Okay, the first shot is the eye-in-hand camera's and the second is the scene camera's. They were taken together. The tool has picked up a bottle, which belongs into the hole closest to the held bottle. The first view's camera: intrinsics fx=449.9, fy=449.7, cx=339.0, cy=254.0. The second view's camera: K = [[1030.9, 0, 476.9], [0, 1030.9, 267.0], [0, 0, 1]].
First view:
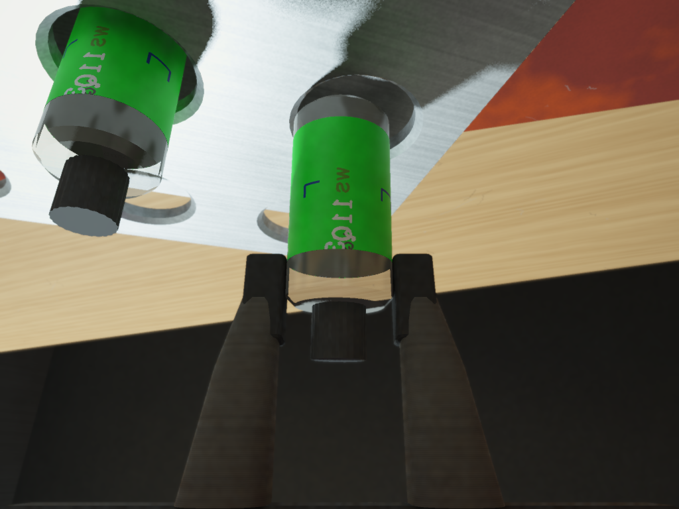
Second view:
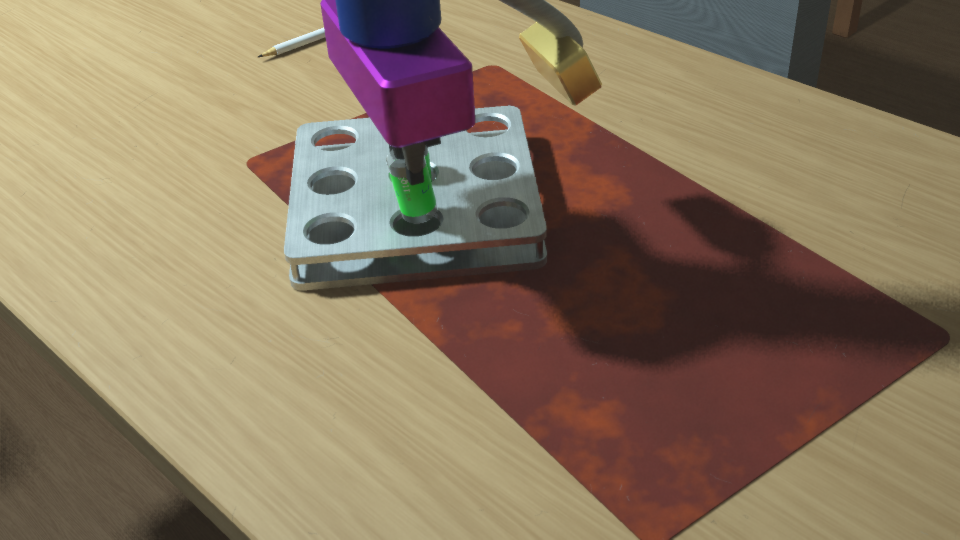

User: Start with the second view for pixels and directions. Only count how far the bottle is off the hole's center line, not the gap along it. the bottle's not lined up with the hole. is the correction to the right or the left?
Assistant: to the left
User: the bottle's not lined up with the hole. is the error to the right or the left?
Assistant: to the right
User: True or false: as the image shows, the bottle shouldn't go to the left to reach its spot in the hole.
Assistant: False
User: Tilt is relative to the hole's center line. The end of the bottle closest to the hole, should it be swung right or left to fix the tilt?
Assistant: It should be swung left.
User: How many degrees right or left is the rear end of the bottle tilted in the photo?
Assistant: 8° left.
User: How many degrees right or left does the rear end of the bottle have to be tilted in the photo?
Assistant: 8° right.
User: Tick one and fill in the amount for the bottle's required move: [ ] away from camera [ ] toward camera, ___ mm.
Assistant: Toward camera, 5.1 mm
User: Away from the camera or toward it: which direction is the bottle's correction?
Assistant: Toward the camera.
